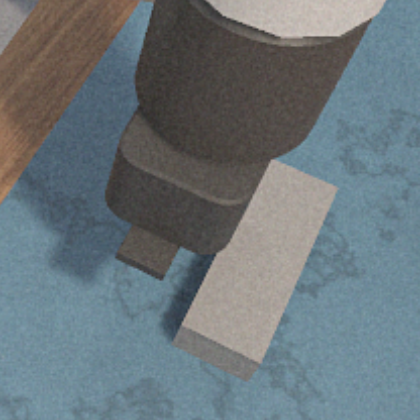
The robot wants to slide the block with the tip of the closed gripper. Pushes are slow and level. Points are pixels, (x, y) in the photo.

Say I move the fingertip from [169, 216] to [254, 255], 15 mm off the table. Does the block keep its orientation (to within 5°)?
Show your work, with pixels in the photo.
In the photo, it goes mostly right.
The center of mass is at [257, 264]. Projected to the push's height, it's at [260, 258].
The push's line passes through the center of mass.
Pushing right, through the center of mass, slides it with almost no turn.
Answer: Yes.
